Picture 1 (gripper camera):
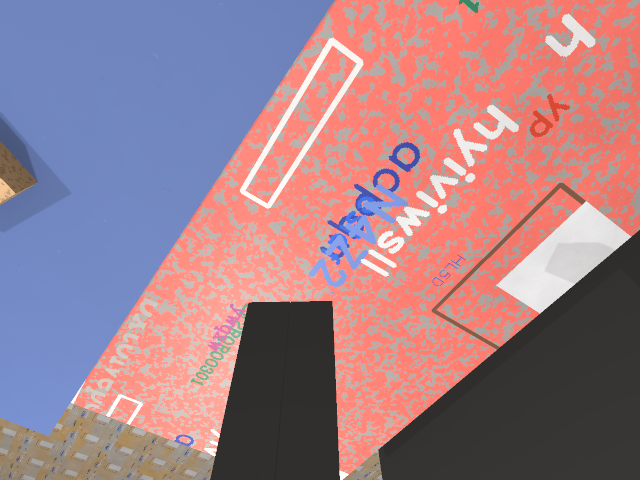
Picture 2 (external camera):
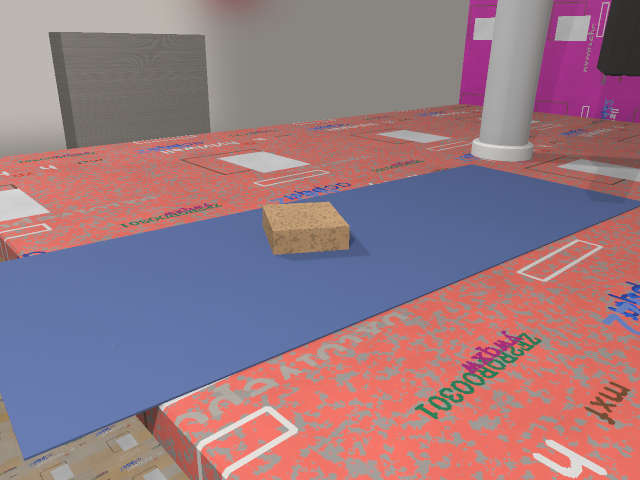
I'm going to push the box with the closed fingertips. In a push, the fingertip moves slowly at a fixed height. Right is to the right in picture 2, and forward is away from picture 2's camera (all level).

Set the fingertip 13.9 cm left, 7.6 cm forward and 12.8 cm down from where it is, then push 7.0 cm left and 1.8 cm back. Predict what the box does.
It slides, and turns clockwise by about 30° (seen from above).
